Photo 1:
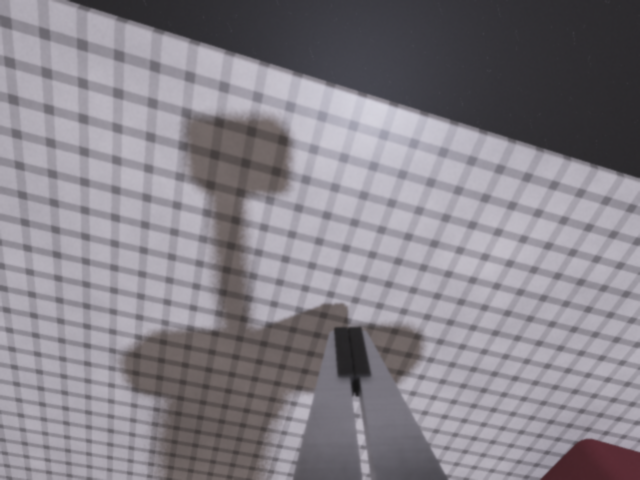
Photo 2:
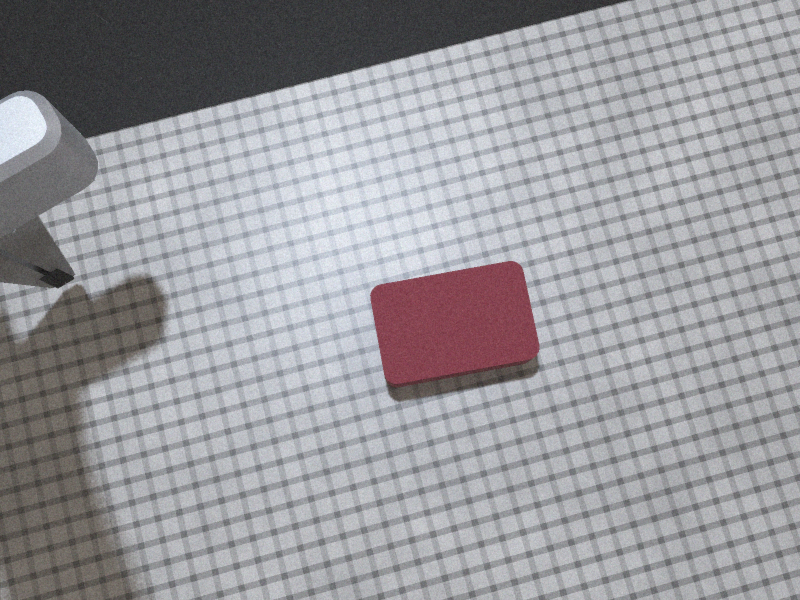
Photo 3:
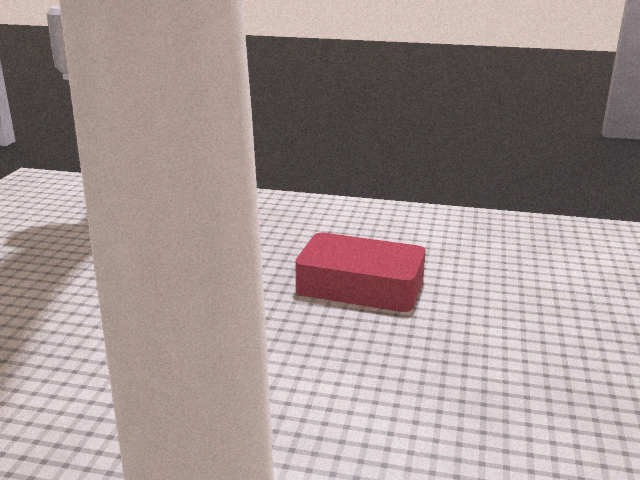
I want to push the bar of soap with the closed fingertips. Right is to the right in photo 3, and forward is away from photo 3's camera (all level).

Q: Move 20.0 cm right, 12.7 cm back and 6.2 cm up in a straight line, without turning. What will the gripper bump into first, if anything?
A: Nothing
